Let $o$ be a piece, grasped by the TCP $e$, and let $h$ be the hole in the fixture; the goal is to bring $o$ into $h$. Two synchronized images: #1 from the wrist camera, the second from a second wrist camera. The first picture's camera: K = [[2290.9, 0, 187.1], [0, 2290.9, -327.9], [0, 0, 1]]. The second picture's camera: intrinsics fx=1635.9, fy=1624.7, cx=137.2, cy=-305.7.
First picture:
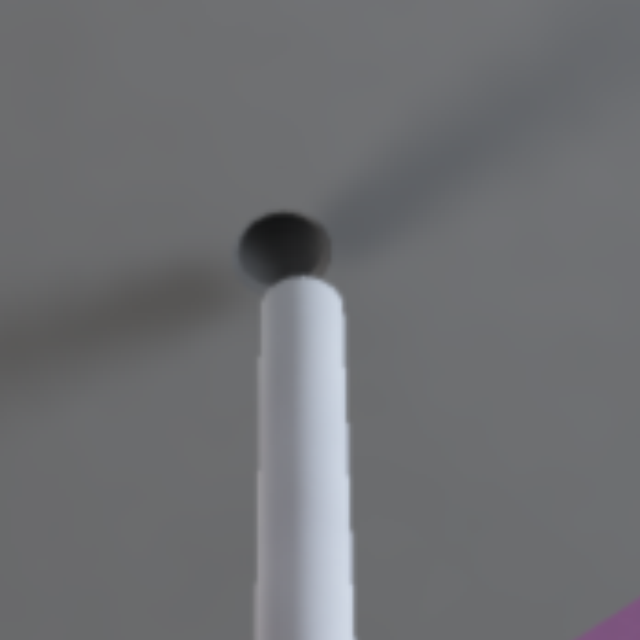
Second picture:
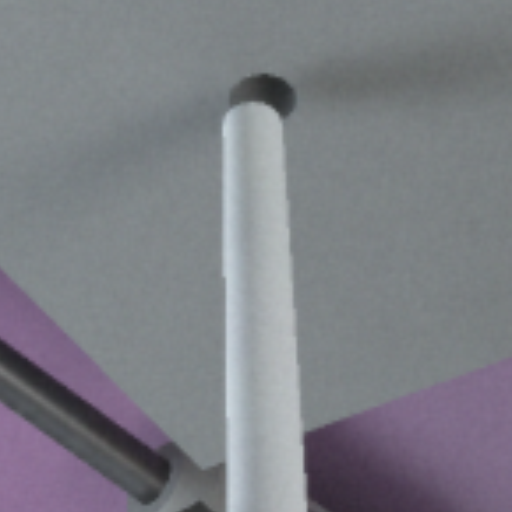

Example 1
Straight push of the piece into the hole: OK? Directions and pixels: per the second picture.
No. Tilt the piece's back end 6° to the left and 5° away from the viewer, pivoting on its tip. Shift the piece 1 mm to the right and 1 mm away from the viewer. Then slide it straight in.
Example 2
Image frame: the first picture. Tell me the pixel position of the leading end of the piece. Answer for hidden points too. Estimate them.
[301, 304]
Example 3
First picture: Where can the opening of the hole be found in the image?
[281, 254]
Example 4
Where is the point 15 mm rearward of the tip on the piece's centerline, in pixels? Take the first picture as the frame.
[303, 477]
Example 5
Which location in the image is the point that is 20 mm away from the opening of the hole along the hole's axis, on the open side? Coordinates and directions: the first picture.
[322, 454]
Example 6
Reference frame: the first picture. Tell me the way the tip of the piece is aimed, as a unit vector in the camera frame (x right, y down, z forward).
[0.04, -0.40, 0.92]
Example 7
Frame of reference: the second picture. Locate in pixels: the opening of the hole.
[265, 101]
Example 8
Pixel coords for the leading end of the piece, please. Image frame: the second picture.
[252, 122]
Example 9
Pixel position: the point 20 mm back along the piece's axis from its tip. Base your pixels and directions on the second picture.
[258, 290]
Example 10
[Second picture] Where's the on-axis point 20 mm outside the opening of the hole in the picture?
[243, 274]
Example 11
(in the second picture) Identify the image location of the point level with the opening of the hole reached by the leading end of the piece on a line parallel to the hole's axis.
[256, 91]
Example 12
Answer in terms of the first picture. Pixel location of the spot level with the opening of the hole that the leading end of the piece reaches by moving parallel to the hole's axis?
[294, 268]
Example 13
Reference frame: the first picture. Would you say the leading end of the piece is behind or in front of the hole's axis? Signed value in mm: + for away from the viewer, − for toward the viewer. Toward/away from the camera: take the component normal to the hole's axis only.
1
